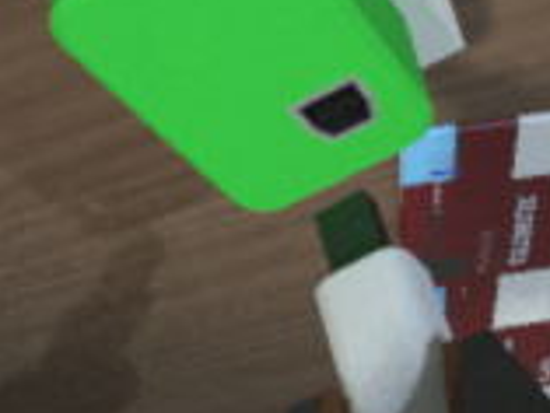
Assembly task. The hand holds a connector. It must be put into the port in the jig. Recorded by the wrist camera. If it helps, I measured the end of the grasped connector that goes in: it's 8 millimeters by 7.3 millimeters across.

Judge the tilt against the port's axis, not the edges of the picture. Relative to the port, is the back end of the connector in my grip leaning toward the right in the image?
Yes
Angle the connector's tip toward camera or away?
away
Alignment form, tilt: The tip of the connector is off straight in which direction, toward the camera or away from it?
The tip is off straight by 2.8° toward the camera.
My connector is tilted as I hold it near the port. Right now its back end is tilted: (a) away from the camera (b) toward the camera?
a
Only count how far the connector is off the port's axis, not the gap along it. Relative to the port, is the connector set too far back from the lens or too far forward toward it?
Too far back from the lens, 14 mm.
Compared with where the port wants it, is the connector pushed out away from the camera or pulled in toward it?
Pushed out
